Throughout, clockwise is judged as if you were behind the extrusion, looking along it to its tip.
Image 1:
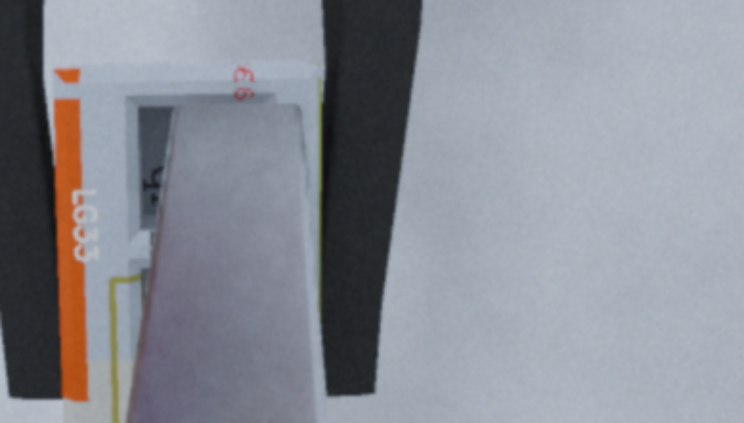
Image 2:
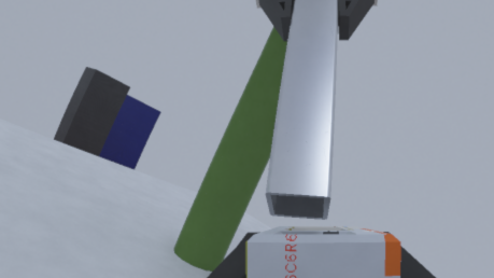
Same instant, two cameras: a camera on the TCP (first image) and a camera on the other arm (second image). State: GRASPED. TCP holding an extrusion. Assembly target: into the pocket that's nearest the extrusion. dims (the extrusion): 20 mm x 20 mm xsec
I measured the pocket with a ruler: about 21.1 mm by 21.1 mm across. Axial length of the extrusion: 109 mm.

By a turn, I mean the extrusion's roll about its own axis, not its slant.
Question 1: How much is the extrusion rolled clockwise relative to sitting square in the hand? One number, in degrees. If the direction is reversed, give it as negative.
-3
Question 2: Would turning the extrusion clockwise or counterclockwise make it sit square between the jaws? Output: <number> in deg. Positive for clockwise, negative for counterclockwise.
3
